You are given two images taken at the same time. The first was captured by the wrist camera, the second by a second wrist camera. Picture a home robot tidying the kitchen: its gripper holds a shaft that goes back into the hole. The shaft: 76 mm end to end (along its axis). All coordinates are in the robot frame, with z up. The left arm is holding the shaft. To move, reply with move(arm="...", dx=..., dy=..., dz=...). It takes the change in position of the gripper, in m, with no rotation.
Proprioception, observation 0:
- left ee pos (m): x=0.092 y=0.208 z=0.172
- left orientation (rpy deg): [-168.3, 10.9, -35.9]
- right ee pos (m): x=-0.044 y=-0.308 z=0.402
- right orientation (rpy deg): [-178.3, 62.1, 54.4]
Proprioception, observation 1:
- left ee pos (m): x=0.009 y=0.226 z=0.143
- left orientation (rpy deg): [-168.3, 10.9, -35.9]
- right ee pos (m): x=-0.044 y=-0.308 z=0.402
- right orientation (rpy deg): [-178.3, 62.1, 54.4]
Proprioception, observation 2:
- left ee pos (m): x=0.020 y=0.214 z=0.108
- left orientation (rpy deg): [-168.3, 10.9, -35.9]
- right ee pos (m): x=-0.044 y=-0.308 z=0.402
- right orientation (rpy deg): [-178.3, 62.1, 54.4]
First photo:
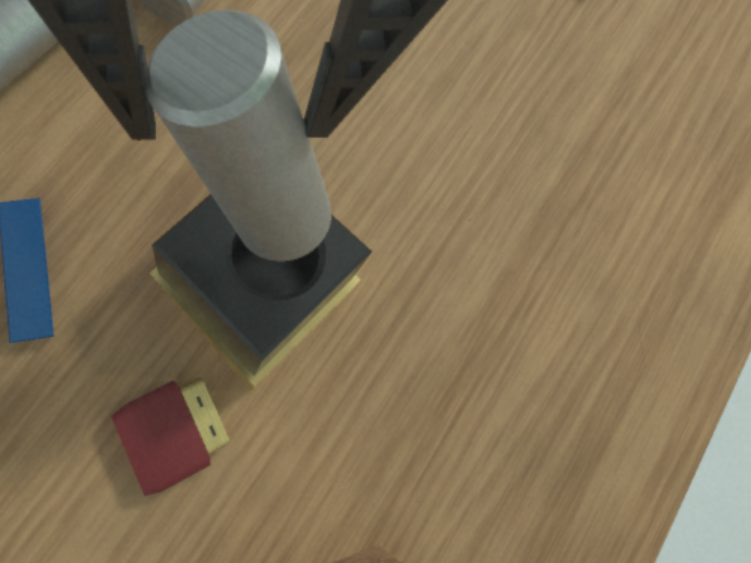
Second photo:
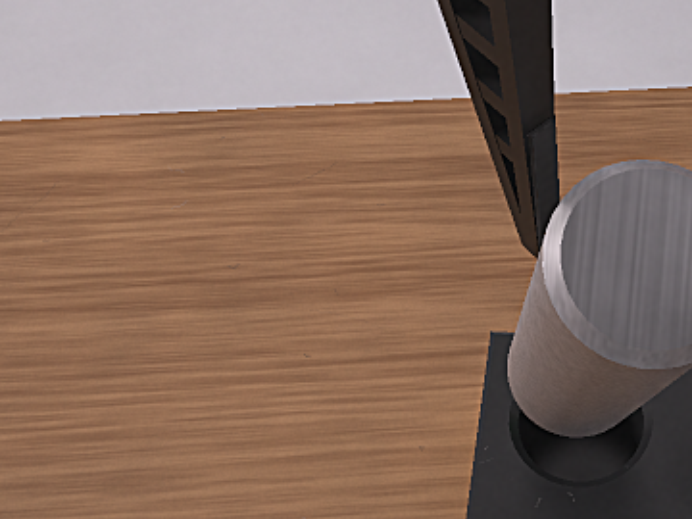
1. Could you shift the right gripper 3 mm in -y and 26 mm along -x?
move(arm="right", dx=-0.026, dy=-0.003, dz=0.000)

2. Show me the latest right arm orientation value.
[-178.3, 62.1, 54.4]

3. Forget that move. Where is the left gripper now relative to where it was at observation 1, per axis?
x=0.011 y=-0.012 z=-0.035
